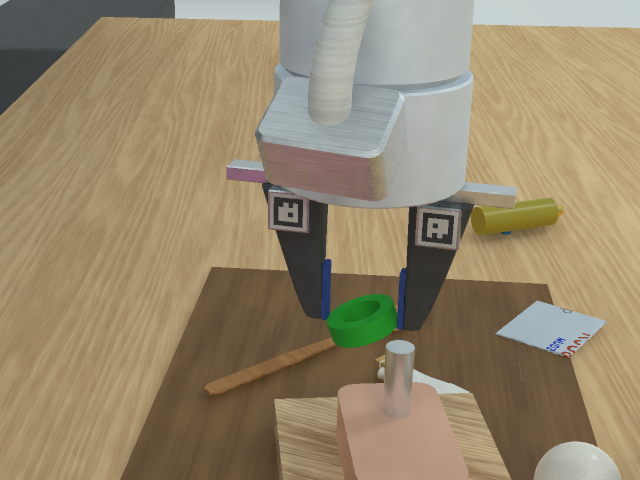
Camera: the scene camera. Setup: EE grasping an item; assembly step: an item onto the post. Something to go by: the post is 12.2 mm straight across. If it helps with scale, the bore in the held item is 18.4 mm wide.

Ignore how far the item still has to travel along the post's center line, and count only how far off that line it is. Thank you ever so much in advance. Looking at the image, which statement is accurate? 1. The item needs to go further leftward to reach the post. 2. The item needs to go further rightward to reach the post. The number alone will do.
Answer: 2
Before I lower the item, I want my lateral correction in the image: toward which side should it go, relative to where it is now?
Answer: The right.
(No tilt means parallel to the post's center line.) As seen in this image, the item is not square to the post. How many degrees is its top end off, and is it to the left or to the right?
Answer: 20 degrees, to the left
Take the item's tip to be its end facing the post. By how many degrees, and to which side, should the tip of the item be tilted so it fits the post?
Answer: 20° to the left
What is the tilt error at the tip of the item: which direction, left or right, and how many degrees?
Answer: Right, 20°
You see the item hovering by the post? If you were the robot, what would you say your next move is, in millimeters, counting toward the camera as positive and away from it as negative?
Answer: +3 mm
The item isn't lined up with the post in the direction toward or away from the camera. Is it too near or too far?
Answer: Too far
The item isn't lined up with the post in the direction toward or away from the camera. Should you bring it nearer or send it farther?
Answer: Nearer
